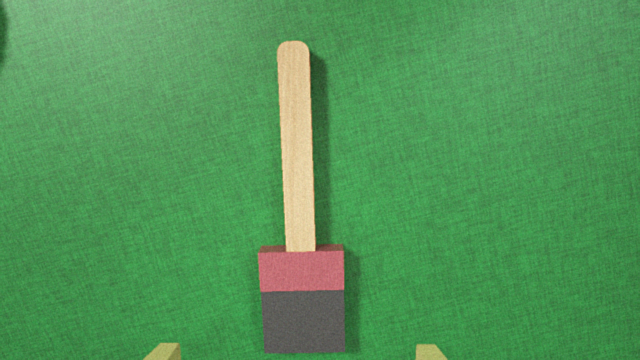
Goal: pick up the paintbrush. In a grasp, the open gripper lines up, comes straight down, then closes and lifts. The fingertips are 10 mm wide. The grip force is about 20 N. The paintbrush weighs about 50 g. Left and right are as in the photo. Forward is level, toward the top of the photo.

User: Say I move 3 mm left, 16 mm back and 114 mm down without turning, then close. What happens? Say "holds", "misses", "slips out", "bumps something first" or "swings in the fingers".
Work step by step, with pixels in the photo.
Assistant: Open fingertips: (245, 263) and (366, 264)
Their height above the table: 7 mm
Way in: clear.
The fingers overlap it by 6 mm from their tips.
Width at the pads: 53 mm
Once gripped, the pads press on it head-on.
Weight: about 50 g
Center of mass: (301, 243), 14 mm horizontally from the middle of where it's gripped
The pads can hold that.
Answer: holds

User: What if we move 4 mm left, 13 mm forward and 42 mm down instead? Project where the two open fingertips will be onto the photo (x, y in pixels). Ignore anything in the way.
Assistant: (205, 268) and (384, 269)

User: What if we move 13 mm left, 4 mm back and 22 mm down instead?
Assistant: (170, 328) and (369, 329)

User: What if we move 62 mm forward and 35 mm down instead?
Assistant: (203, 159) and (401, 160)

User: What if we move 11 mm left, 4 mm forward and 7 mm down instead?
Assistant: (155, 330) and (378, 332)

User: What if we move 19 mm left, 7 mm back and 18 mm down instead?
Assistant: (149, 341) and (353, 342)

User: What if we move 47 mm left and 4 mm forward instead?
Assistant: (41, 345) and (276, 346)

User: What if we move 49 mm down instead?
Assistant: (220, 288) and (389, 289)
